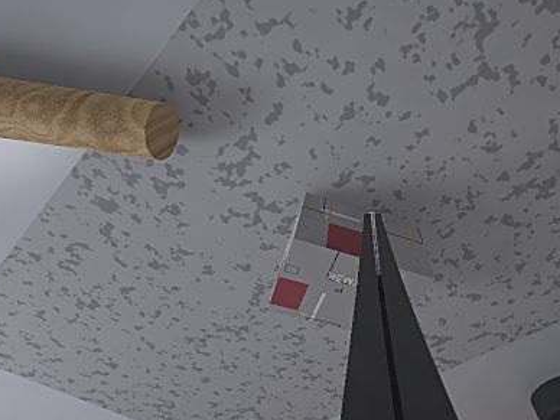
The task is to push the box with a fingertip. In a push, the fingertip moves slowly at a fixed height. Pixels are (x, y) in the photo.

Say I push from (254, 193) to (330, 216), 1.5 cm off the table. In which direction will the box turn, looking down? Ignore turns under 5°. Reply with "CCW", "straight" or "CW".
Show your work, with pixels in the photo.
In the photo, it goes mostly right.
The center of mass is at (348, 266). Projected to the push's height, it's at (348, 259).
The push's line passes above the center of mass.
Pushing right, above the center of mass, turns it clockwise.
Answer: CW
